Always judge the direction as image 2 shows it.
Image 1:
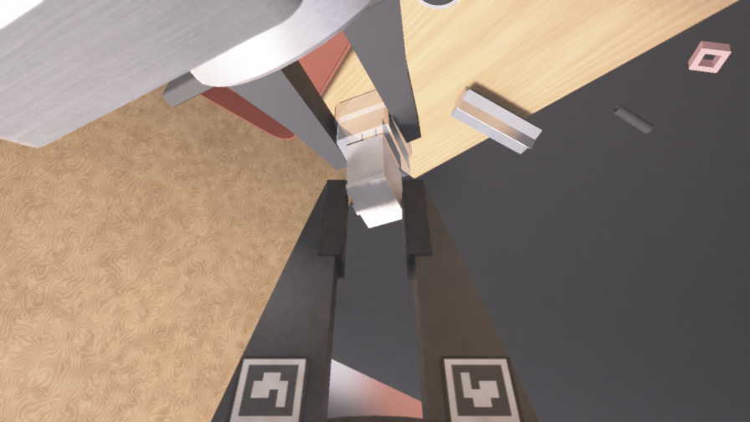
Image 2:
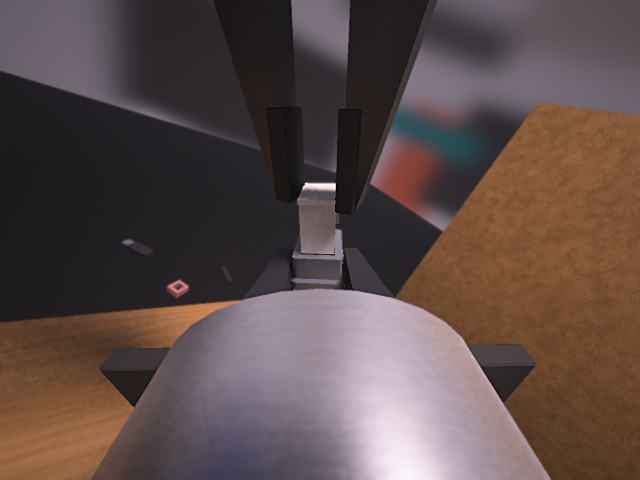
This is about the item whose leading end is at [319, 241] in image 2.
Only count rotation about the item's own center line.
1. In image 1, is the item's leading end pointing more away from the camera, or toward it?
Away
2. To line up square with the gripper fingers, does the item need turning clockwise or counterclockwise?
Clockwise
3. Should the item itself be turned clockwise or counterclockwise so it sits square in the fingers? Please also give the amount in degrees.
Clockwise, 22 degrees
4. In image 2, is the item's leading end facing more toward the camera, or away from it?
Away
